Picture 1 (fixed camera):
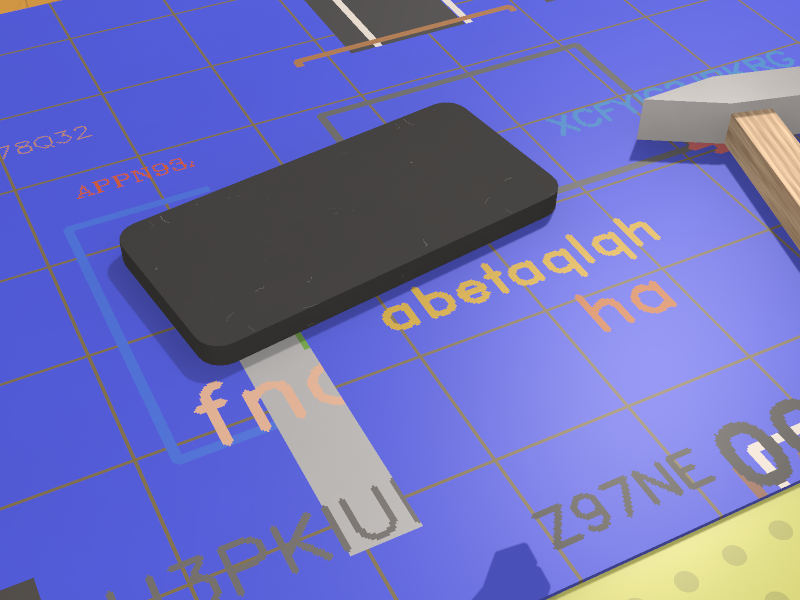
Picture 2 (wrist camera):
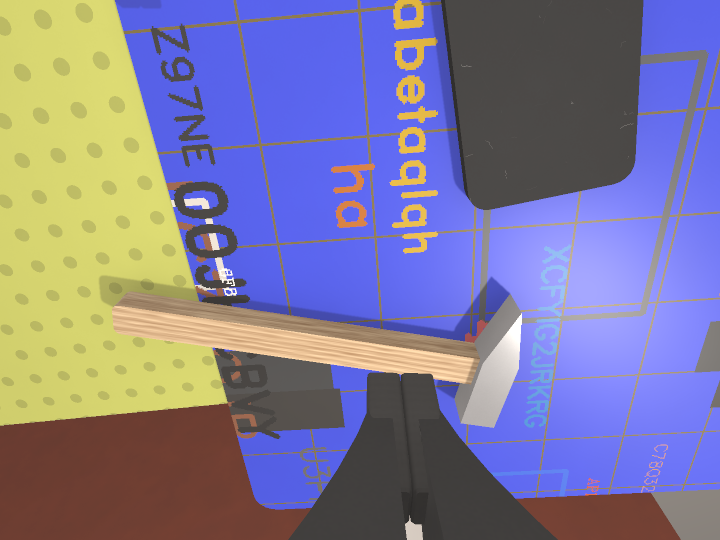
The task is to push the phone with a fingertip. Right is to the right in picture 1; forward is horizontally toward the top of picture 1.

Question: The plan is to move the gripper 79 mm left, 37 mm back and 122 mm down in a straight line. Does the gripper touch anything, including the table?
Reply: No
